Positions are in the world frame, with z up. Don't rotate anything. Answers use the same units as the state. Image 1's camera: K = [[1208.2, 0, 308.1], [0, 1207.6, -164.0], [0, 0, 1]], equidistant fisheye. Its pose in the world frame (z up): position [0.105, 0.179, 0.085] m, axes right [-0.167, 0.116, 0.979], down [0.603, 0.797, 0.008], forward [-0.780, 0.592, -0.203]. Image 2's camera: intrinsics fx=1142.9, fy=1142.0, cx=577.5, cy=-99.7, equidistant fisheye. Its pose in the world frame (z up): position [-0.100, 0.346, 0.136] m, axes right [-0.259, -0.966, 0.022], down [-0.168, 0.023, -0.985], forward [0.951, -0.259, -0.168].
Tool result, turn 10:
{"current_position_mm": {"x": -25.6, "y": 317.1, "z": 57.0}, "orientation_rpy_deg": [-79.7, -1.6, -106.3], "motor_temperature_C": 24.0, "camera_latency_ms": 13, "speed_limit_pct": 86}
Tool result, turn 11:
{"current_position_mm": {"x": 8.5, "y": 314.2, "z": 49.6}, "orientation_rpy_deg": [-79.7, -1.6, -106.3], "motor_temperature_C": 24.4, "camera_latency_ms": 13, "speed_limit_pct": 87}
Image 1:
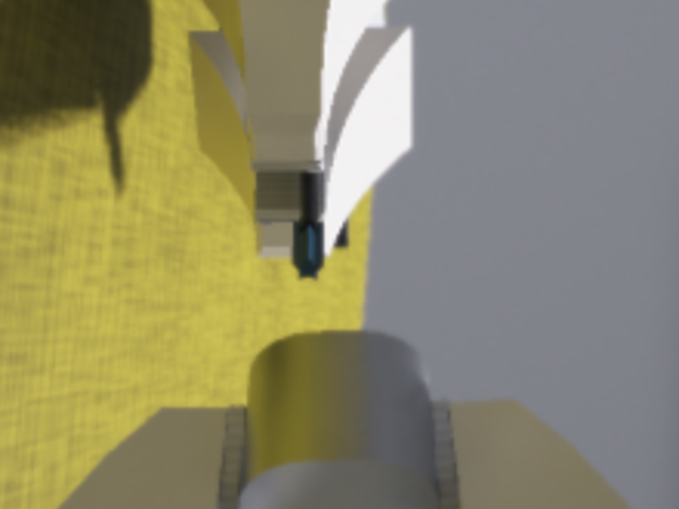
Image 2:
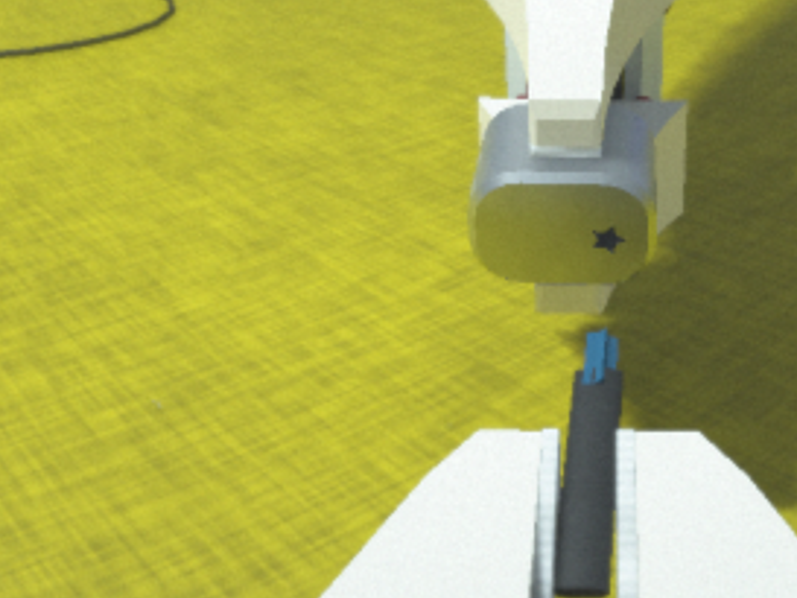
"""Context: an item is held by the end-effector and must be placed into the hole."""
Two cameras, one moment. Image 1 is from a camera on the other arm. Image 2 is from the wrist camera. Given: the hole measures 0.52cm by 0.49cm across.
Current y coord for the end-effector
314.2
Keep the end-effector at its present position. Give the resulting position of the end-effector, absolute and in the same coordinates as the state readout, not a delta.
{"x": 8.5, "y": 314.2, "z": 49.6}
